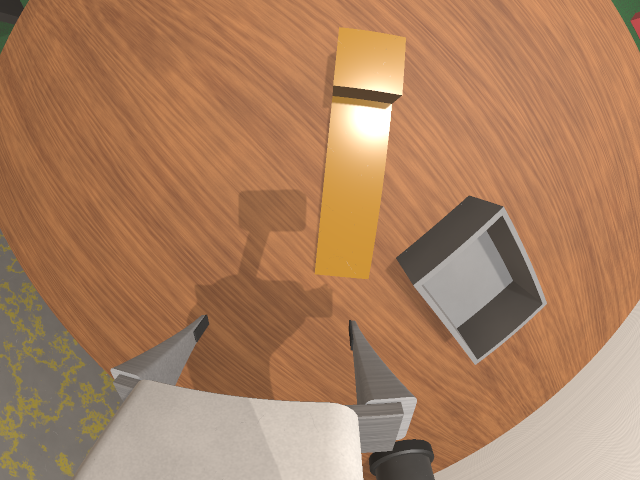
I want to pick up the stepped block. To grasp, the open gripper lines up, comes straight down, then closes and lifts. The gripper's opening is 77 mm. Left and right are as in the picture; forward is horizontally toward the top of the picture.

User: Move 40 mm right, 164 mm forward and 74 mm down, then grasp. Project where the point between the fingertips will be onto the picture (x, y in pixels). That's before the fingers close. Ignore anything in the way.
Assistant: [345, 50]

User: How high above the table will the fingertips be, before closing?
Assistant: 6 mm

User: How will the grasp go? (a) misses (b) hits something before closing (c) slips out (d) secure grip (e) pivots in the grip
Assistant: d

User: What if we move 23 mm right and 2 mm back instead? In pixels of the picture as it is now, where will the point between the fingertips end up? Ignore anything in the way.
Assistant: [318, 328]

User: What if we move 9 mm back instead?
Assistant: [276, 337]

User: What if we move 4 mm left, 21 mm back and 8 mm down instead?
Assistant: [274, 345]

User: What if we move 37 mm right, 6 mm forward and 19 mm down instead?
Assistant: [345, 298]

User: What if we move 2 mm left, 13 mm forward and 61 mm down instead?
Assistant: [286, 260]

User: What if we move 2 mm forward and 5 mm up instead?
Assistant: [273, 325]

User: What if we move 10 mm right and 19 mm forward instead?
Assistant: [293, 292]

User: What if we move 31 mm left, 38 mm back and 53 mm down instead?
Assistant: [250, 324]
